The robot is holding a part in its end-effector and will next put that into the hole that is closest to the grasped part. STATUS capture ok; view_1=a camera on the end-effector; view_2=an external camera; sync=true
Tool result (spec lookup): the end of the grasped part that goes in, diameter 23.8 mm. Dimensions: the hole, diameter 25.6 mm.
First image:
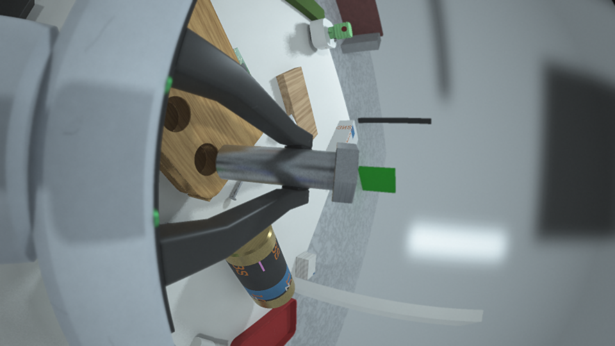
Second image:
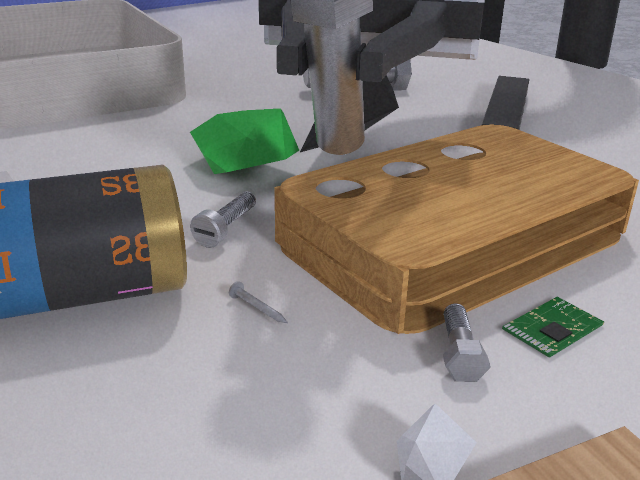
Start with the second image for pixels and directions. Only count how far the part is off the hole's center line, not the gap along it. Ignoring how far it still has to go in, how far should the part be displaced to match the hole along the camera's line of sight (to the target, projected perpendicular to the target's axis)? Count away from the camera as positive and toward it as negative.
-4.2 mm
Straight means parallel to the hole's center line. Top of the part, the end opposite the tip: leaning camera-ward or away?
Camera-ward
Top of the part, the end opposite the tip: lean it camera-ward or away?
Away
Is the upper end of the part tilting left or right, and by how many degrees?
Left, 5 degrees
